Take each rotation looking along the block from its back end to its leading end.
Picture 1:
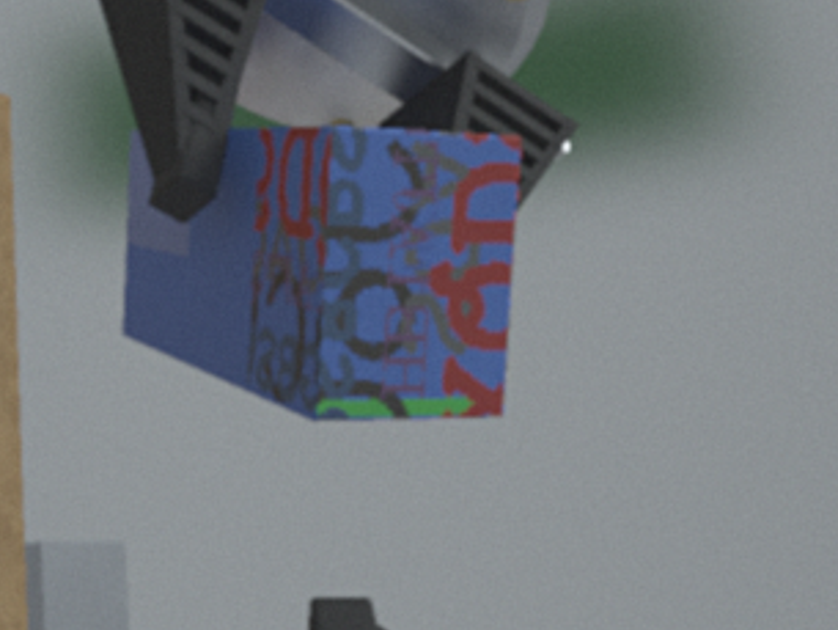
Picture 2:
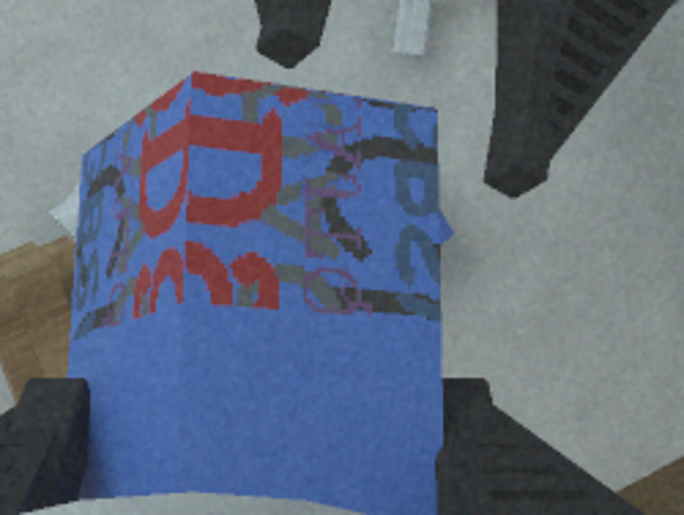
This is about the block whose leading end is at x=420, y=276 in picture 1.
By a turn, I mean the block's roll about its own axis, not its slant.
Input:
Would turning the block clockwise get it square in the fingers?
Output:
No

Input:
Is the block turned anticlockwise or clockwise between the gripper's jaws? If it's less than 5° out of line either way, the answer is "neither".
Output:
Clockwise
